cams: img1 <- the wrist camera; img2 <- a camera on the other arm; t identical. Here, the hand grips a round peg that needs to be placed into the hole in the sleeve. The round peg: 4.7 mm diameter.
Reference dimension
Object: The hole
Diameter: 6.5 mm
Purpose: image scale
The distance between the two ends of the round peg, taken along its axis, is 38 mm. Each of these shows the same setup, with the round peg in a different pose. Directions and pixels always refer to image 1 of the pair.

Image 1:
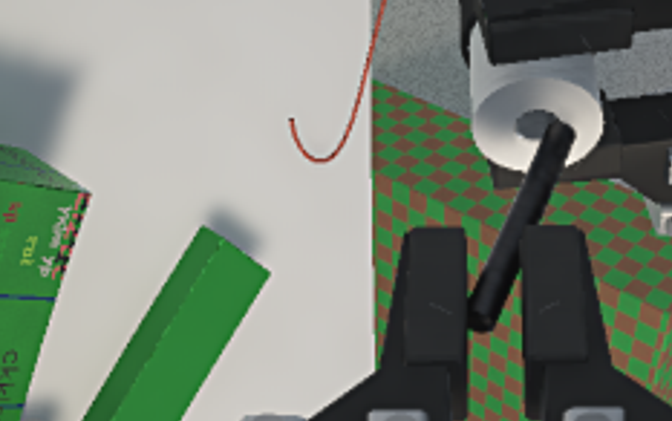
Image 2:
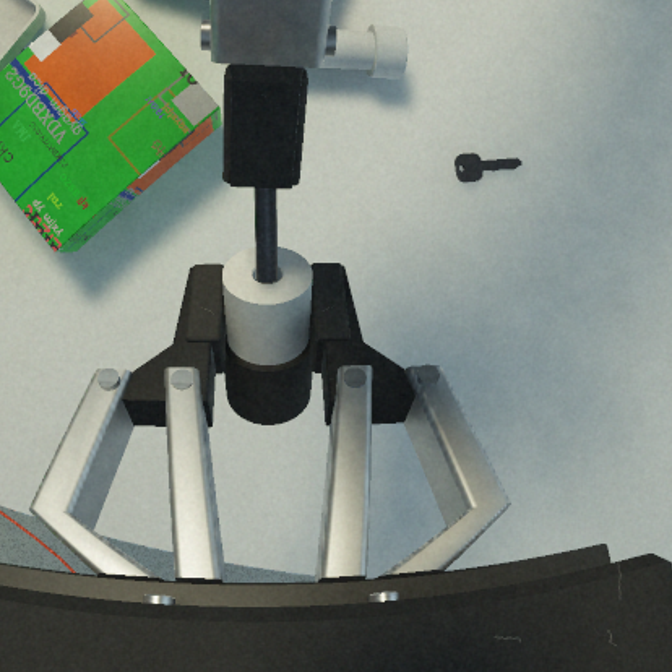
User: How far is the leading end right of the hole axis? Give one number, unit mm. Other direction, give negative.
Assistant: 4
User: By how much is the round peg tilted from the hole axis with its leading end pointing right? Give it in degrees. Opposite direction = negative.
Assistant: 22
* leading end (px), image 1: [562, 130]
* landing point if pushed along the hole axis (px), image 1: [562, 126]

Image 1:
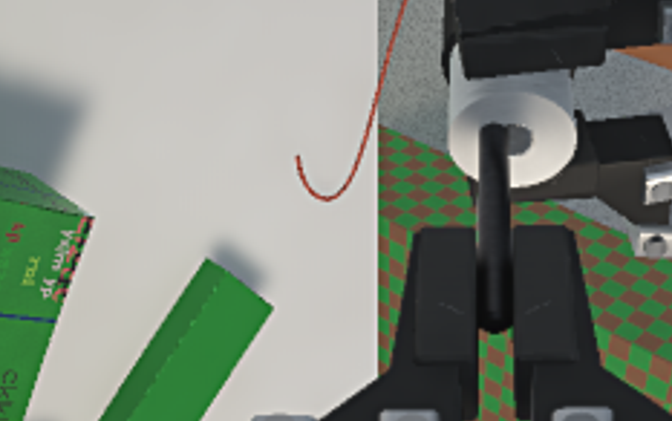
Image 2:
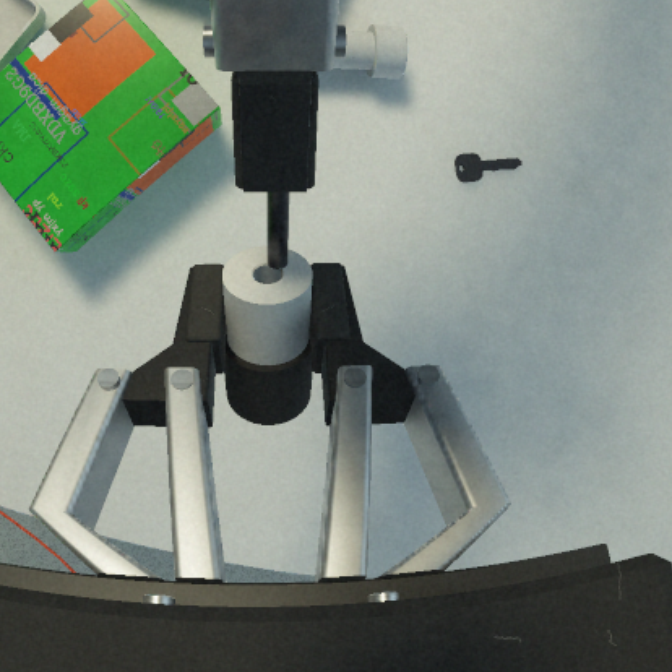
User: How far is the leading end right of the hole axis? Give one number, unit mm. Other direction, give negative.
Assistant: -3
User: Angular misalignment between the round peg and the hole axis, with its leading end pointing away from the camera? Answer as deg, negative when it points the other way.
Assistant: 0
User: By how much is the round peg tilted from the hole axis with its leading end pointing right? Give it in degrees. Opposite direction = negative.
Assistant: 0
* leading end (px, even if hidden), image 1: [493, 131]
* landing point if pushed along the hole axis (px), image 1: [493, 130]

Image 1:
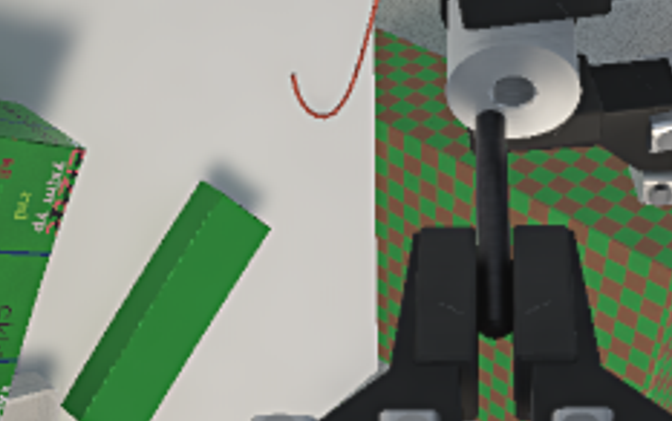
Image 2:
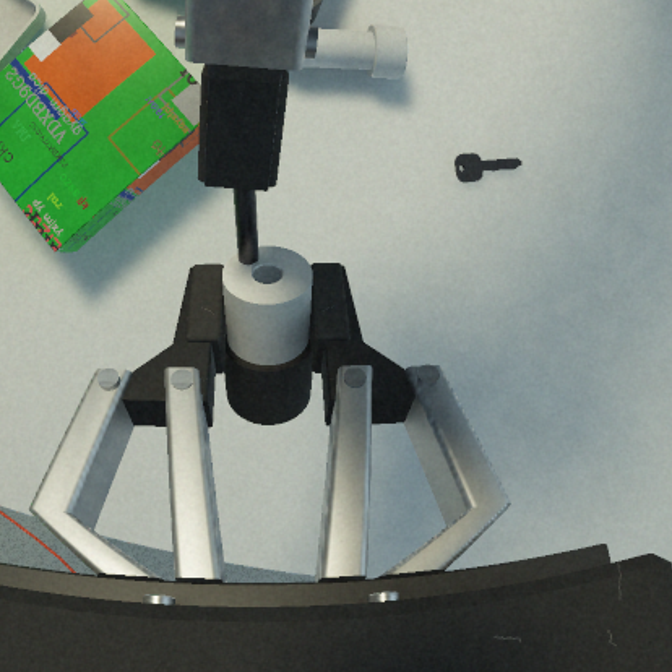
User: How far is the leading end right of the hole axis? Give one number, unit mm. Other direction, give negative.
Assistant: -4
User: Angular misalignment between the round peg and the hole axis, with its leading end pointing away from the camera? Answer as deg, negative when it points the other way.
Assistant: -1
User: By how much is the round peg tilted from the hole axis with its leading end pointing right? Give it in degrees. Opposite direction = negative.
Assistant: 0
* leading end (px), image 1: [490, 117]
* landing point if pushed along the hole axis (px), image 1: [490, 113]
